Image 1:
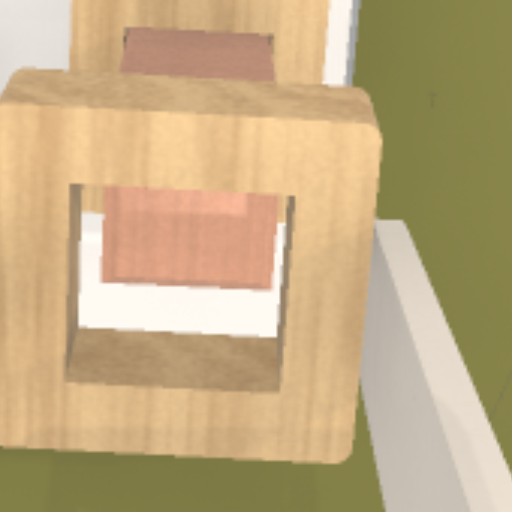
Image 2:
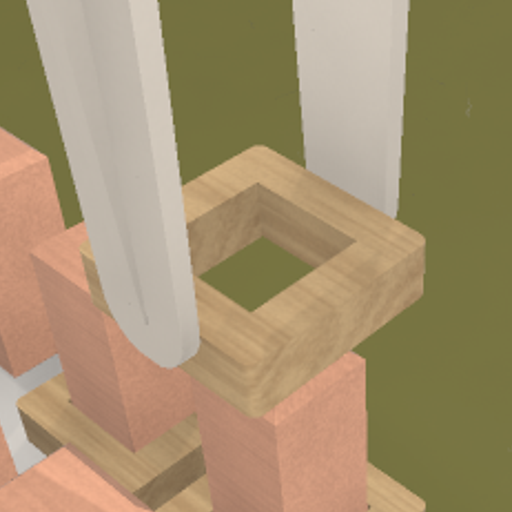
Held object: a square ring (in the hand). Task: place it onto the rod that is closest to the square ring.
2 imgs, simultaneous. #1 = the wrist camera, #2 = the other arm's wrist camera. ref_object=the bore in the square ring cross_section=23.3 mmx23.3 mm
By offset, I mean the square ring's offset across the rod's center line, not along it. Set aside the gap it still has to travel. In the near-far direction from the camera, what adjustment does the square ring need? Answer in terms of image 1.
Move it farther from the camera.
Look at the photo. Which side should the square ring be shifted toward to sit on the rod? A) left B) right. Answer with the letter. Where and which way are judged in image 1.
B
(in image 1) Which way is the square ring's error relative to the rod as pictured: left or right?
Left
